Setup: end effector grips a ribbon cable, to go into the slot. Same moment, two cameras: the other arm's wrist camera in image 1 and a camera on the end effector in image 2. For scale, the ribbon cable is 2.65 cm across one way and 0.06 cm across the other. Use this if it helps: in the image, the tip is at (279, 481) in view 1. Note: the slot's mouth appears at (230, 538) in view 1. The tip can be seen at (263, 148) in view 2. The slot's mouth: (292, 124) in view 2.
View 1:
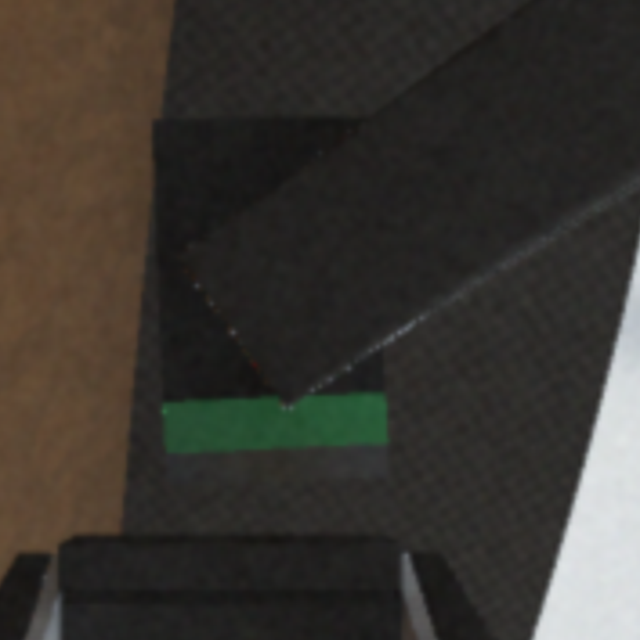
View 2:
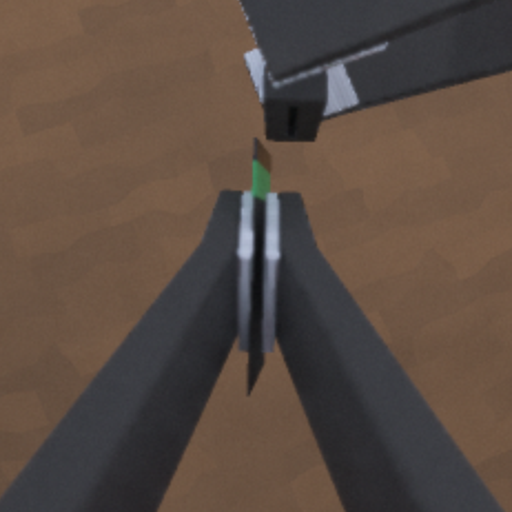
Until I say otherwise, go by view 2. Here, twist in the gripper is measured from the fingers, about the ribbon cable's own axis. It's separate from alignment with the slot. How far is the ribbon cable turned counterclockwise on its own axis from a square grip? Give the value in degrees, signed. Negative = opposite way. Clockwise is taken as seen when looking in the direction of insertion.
6
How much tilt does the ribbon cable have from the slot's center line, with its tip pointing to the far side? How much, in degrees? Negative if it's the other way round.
-3
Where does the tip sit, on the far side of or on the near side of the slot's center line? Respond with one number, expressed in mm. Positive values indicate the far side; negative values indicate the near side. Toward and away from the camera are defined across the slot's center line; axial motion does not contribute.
-5.8
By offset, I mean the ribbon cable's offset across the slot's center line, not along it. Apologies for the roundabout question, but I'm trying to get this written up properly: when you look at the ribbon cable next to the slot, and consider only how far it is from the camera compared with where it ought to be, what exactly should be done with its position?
Move it farther from the camera
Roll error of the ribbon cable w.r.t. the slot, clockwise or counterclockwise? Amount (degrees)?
Counterclockwise, 5°
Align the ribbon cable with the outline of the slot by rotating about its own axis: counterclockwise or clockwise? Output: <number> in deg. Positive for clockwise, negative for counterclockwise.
5
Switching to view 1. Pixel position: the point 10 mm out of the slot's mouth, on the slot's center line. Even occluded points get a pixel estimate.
(230, 449)
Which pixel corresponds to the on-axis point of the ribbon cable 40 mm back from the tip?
(262, 154)
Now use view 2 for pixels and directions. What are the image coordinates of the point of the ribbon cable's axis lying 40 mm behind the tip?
(257, 354)
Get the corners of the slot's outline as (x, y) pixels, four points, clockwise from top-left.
(290, 107), (298, 107), (294, 137), (287, 137)
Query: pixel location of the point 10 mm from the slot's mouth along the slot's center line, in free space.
(291, 172)
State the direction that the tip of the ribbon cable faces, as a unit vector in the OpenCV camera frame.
[0.03, -0.99, 0.10]
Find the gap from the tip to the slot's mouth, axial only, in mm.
6.2 mm
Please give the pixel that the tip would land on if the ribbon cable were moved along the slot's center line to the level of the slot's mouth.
(264, 116)
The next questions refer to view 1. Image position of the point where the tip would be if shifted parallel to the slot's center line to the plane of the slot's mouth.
(279, 534)
